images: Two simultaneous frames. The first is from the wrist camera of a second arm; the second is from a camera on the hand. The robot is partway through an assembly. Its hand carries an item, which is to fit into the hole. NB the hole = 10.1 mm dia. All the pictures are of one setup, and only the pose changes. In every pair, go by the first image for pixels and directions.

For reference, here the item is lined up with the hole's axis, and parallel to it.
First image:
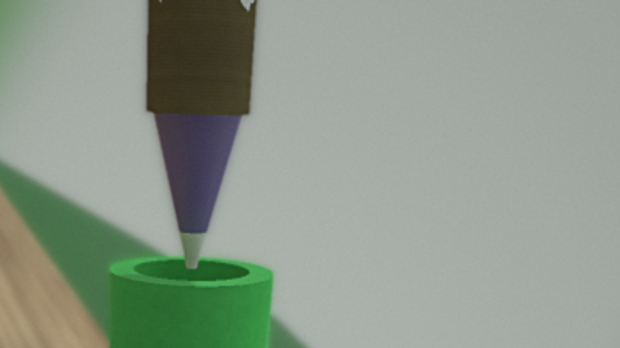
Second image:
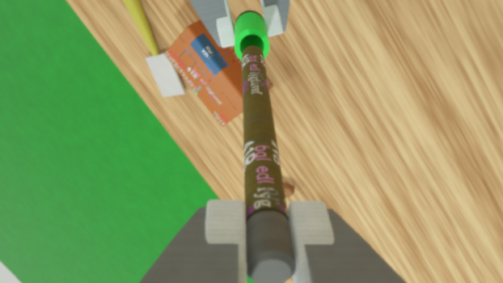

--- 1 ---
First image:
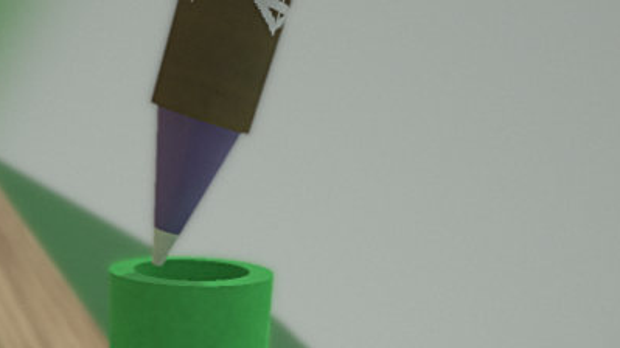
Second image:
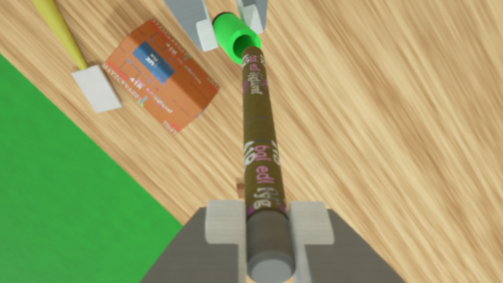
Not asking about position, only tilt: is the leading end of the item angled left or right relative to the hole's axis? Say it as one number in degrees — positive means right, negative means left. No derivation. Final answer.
-15
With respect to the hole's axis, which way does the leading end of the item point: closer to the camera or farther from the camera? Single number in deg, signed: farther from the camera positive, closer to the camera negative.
2
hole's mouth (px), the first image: (191, 269)
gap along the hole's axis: 0 mm
